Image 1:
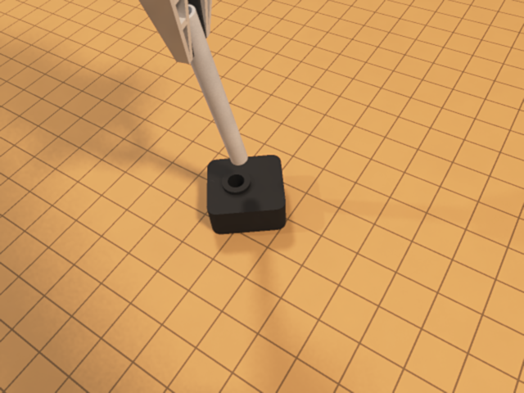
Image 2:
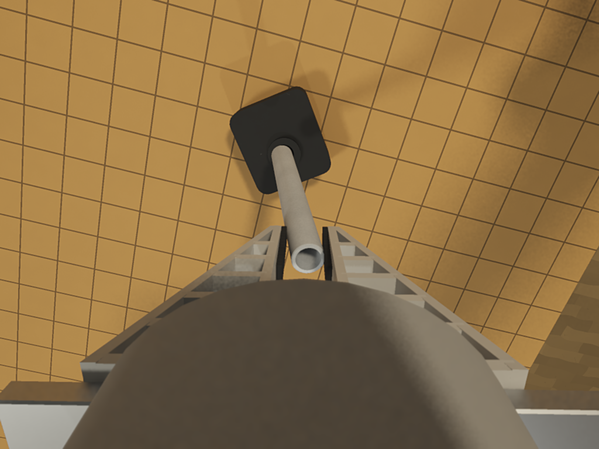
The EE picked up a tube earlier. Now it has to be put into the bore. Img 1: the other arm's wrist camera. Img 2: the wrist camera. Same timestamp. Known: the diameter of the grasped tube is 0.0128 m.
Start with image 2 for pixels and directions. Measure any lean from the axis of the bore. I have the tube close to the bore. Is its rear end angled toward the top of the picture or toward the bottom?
Bottom
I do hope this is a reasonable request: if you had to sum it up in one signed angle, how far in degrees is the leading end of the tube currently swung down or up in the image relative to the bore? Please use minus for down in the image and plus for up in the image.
+6°
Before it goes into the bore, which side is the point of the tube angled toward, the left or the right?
It's angled toward the left.
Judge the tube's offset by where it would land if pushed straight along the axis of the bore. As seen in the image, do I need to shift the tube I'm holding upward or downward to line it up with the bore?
downward
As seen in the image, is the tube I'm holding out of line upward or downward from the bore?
upward
